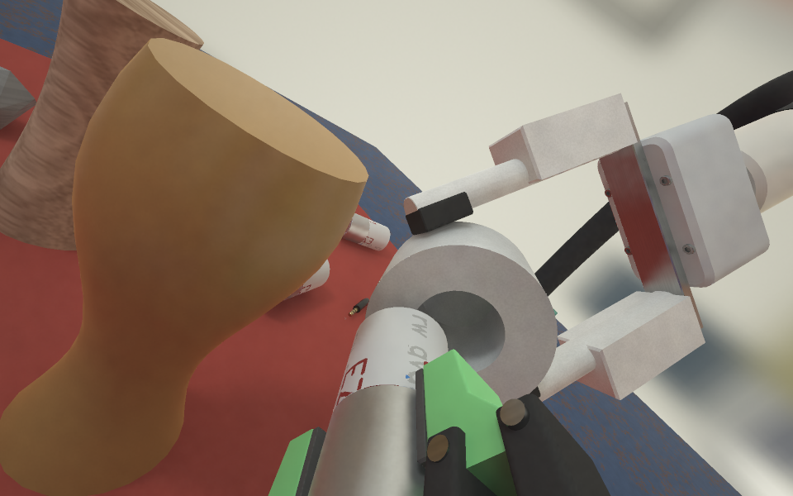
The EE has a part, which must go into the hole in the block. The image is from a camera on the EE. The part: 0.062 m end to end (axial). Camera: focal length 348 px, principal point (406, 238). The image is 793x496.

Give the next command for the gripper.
Swing the part's tail end 6° to the left and 7° nearer to the camera, pivoting on its leading end. Move the part 19.1 mm to the right and 5.2 mm nearer to the camera. Then slide it straight in.

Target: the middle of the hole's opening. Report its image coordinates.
(456, 334)

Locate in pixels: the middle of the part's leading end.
(400, 345)

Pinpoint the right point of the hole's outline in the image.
(504, 342)

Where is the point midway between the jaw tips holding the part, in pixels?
(389, 420)

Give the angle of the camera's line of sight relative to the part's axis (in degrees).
40°

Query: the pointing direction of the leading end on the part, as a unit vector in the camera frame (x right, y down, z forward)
[0.05, -0.38, 0.92]

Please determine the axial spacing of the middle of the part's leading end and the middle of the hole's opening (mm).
5.9 mm

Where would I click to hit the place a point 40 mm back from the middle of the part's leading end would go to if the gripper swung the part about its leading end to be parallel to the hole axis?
(374, 436)

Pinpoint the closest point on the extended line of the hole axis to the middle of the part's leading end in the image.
(456, 343)

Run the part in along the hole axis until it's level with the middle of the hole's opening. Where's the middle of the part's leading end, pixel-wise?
(403, 337)
